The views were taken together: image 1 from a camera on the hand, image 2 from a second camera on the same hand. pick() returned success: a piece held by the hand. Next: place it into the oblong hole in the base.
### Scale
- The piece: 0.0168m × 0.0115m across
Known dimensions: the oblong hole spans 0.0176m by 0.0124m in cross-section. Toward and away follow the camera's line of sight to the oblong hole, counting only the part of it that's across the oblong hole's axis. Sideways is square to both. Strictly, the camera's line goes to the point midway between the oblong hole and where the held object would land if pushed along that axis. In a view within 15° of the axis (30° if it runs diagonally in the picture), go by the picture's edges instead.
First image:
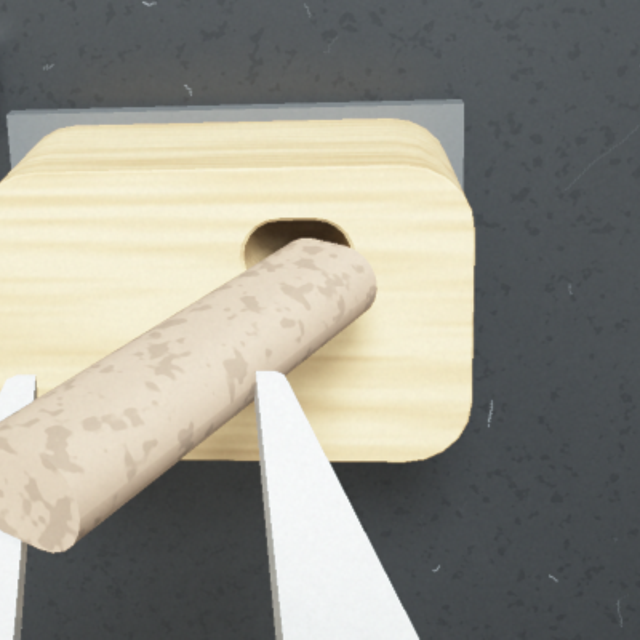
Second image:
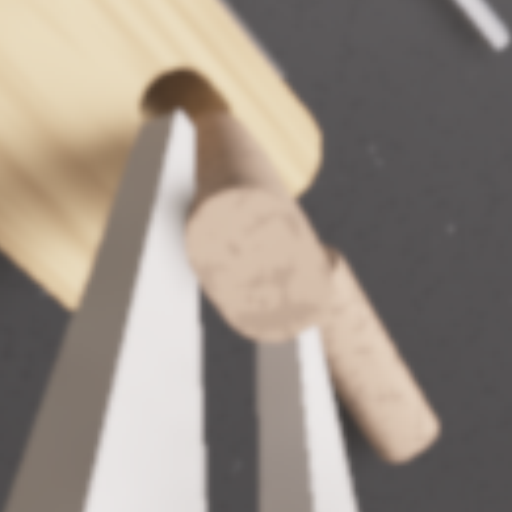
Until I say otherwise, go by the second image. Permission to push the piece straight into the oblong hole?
No. Swing the piece's tail end 3.0° to the right and 28.3° away from the viewer, pivoting on its tip. Roll it 2.8° anticlockwise, as seen from its tail end. Shift the piece 1.0 mm to the left and 4.6 mm toward the viewer. Then slide it straight in.
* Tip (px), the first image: [327, 277]
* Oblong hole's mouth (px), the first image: [297, 257]
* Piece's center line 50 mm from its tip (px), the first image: [129, 415]
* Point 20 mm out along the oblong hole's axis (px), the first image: [295, 304]
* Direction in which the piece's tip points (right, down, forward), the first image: [0.56, -0.25, 0.79]
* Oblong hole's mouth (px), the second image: [185, 114]
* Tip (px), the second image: [227, 161]
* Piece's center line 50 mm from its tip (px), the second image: [247, 226]
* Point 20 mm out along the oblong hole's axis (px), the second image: [229, 176]
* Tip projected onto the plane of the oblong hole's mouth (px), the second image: [204, 130]
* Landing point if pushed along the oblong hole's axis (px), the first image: [326, 253]
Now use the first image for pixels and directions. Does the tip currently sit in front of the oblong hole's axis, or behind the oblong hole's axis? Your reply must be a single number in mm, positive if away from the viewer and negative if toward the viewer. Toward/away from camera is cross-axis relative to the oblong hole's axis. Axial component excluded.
-0.7
